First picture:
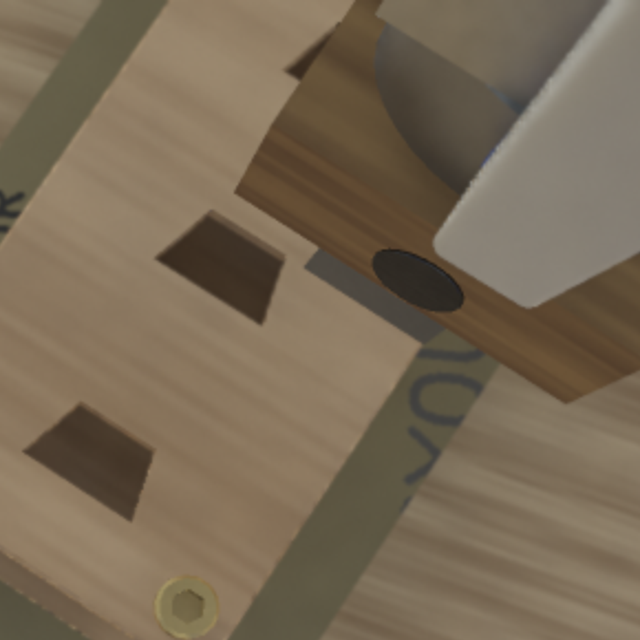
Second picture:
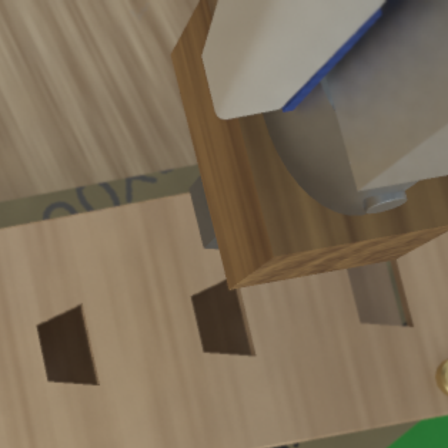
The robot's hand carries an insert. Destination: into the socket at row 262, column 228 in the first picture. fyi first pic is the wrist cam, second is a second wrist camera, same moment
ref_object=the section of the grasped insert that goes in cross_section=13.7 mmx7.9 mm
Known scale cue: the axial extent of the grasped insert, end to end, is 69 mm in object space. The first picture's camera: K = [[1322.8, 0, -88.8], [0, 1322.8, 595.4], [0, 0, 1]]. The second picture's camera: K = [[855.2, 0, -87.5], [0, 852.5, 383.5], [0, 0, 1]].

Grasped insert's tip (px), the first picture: [384, 274]
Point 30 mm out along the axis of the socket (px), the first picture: [297, 134]
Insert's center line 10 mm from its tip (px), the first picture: [419, 239]
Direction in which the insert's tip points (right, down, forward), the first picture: [0.04, 0.07, 1.00]
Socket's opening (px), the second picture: [221, 319]
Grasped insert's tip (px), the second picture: [221, 215]
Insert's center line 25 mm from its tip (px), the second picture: [293, 142]
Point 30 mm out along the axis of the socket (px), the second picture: [295, 274]
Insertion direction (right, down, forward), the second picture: [0.04, 0.12, 0.99]
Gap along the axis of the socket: 14 mm
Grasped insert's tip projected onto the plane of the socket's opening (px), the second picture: [194, 240]
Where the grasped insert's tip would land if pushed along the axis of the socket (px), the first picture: [344, 319]

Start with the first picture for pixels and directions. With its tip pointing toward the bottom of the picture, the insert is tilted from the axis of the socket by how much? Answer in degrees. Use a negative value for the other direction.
-3

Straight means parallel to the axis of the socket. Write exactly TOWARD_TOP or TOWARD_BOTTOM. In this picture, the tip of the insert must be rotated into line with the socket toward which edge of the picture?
TOWARD_BOTTOM

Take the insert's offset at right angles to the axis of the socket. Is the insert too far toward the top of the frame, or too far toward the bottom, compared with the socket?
Too far toward the bottom

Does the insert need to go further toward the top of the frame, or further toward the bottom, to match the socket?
Further toward the top

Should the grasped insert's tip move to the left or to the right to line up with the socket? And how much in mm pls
12 mm left

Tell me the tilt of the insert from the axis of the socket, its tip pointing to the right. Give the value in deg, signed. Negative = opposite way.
0

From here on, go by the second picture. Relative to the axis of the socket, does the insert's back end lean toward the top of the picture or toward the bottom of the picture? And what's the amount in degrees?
2° up

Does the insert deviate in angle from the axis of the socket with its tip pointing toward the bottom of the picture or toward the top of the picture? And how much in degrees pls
2° down
